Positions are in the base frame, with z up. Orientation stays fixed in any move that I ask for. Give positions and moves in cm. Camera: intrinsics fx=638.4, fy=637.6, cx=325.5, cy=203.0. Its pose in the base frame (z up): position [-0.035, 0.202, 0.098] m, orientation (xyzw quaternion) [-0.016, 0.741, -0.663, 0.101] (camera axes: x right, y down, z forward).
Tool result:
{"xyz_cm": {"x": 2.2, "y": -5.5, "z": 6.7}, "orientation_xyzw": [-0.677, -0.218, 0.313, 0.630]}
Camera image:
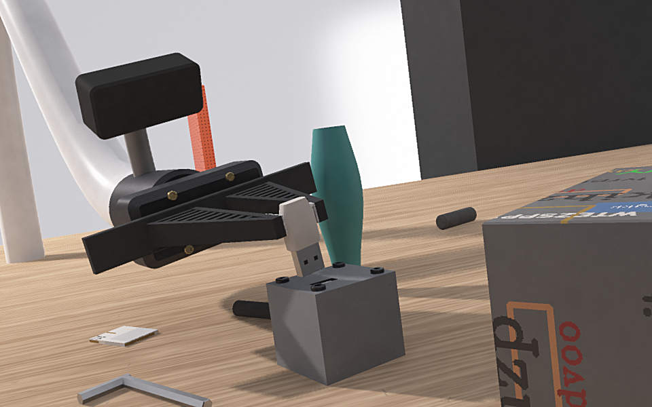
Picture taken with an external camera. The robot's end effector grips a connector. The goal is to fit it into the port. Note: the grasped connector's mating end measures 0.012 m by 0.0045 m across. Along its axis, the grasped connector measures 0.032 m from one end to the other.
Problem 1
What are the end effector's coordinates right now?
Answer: {"x": 2.2, "y": -5.5, "z": 6.7}
